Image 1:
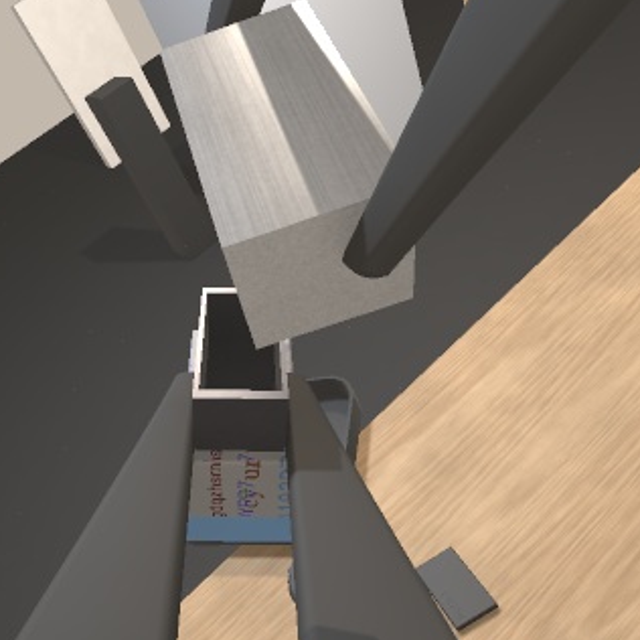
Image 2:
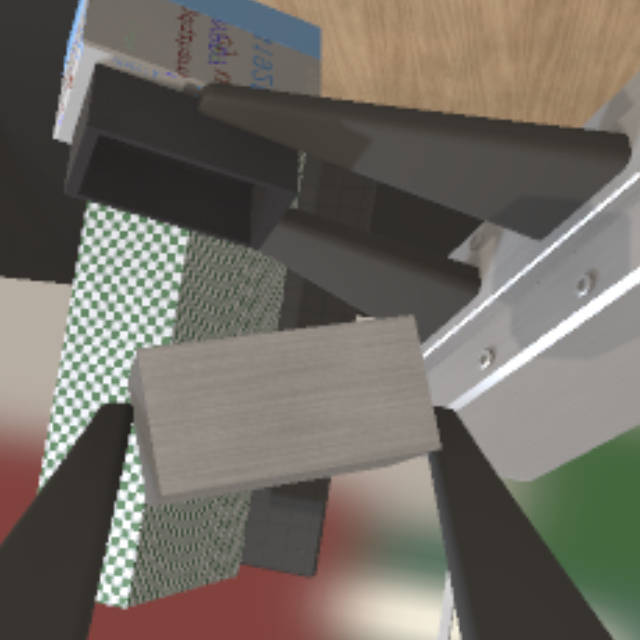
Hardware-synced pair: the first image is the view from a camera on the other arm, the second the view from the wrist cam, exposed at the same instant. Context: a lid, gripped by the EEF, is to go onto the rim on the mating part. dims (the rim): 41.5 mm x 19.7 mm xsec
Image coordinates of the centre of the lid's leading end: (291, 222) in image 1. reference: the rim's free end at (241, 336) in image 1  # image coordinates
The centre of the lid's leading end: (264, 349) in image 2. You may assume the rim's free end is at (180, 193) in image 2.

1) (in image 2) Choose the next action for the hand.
Tilt the lid's tail end 13 degrees left and 18 degrees towards the camera, pivoting on its leading end. Twist it 12 degrees clockwise, as seen from its tail end. Shift the lid 16.9 mm left and 3.2 mm away from the camera. Then slide it straight on.
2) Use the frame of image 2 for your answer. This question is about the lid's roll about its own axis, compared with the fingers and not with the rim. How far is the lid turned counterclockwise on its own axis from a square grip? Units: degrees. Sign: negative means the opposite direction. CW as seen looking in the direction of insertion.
-13
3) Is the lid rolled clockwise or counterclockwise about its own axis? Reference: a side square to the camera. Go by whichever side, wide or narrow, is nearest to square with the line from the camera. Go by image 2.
Clockwise
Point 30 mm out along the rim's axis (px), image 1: (242, 215)
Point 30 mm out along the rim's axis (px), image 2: (170, 323)
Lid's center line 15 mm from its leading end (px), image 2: (280, 433)
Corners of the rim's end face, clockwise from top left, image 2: (86, 125), (298, 193), (258, 250), (63, 194)
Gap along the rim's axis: 36.1 mm
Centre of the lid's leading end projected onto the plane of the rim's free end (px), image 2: (268, 189)
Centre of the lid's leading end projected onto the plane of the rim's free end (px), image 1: (281, 380)
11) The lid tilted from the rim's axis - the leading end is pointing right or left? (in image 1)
Right
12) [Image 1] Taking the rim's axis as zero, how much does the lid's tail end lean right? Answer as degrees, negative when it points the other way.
-12
